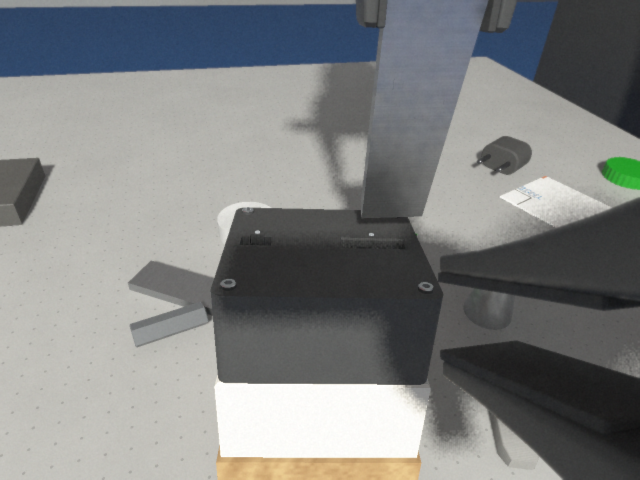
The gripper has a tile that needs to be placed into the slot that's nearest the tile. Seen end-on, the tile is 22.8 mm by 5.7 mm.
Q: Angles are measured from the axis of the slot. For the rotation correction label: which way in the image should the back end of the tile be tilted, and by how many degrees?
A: Left, 2°
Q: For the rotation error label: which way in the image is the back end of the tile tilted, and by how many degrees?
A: Right, 2°
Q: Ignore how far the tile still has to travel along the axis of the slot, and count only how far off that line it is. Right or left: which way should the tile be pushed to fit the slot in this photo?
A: It should be pushed to the left.
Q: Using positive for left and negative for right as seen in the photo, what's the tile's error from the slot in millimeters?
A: -5.2 mm
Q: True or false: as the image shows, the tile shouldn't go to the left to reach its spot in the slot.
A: False
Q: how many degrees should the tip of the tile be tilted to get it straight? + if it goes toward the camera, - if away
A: +31°
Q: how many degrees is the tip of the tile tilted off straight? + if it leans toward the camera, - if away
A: -31°
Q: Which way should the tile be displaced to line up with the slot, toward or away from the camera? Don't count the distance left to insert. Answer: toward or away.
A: toward
